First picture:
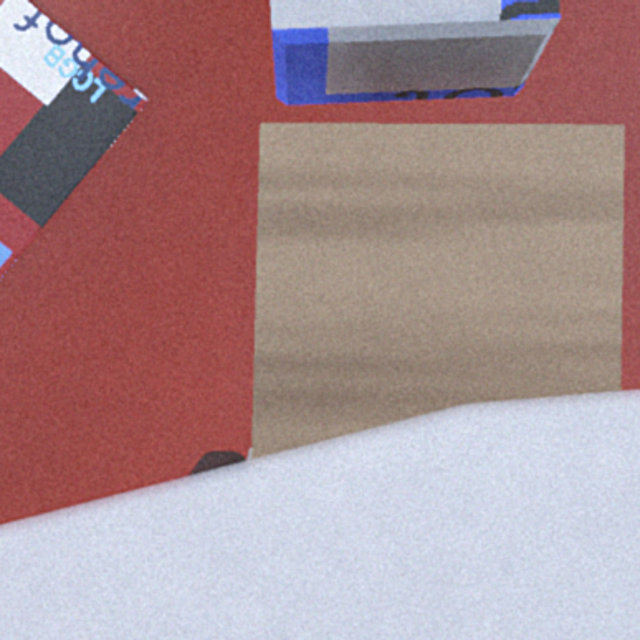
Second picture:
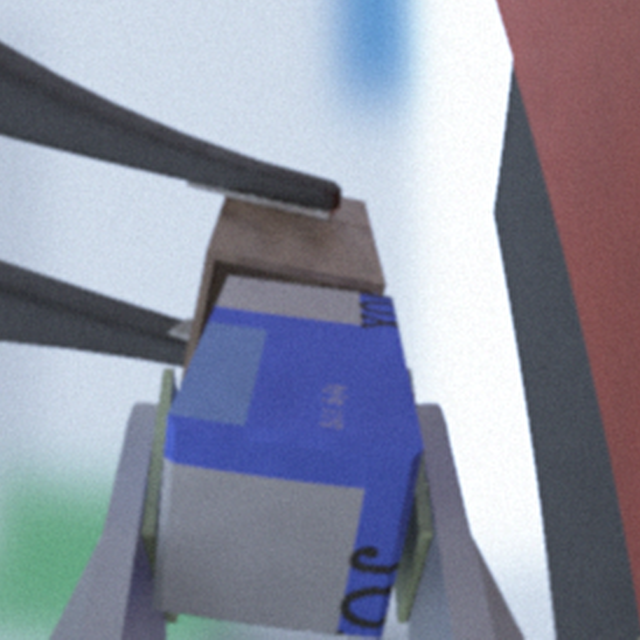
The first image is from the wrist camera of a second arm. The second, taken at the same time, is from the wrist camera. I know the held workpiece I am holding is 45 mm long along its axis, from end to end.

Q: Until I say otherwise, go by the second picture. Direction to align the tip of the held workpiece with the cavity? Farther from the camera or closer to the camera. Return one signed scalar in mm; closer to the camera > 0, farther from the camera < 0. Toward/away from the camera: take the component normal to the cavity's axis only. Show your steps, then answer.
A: The second picture: leading end at [300, 359], cavity at [278, 348]
The first picture: leading end at [407, 72], cavity at [442, 167]
Let g be the gap along the axis, d the offset away from the second picture's camera, and s the offset to the right in the second picture
s ≈ 3.2 mm
In the second picture it looks 1.3 mm out along the axis: 0.43 g + 0.9 d - 0.03 s = 1.3
In the first picture it looks 7.7 mm out along the axis: 0.97 g - 0.04 d - 0.23 s = 7.7
Solving: g = 8.6 mm, d = -2.6 mm
=> -2.6
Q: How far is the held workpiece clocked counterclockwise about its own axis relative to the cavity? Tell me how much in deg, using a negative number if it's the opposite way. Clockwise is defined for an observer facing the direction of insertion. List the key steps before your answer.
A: Across its leading end, its midline runs from [228, 349] to [373, 368]
Matched to the cavity, that would run from [229, 343] to [372, 374]
So it's rolled about 5° counterclockwise
=> +5
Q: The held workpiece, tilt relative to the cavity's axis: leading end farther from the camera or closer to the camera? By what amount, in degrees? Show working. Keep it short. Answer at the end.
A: If it were straight, the held workpiece would be seen about 26° from end-on
It's seen about 22° from end-on
Its back end leans 26 - 22 = 4° closer to the camera, so its leading end points farther from the camera
=> farther, 4°
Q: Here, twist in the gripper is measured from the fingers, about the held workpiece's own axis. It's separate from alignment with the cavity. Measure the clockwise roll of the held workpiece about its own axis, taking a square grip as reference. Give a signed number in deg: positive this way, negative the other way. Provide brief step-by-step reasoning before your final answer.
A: Across its leading end, its midline runs from [228, 349] to [373, 368]
Square in the fingers, that would run from [227, 357] to [374, 360]
So it's rolled about 7° clockwise
=> +7
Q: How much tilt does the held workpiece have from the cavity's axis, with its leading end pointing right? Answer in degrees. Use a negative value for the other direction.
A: +2
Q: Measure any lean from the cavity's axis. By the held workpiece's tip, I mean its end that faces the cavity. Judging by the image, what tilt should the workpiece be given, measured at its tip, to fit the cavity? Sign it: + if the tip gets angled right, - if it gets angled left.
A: -2°
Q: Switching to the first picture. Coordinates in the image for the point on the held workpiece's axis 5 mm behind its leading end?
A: [405, 11]
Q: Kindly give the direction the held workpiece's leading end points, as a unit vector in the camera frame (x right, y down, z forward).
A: [0.04, 1.00, -0.01]
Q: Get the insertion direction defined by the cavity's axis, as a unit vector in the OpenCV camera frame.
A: [-0.02, 1.00, -0.05]
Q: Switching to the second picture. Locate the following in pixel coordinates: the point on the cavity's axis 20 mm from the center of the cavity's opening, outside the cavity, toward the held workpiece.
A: [273, 415]
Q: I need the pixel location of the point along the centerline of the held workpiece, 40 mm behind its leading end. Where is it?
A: [283, 514]
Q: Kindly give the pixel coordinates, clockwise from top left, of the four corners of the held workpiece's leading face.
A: [235, 281], [384, 300], [362, 432], [221, 414]
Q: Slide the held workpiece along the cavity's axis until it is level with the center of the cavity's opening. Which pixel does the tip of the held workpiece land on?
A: [301, 334]
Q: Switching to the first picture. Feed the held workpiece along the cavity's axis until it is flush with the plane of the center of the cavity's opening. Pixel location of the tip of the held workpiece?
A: [405, 175]
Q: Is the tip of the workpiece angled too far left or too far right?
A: Too far right
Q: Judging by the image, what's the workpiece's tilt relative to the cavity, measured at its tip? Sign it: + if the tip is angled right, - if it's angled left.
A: 4°
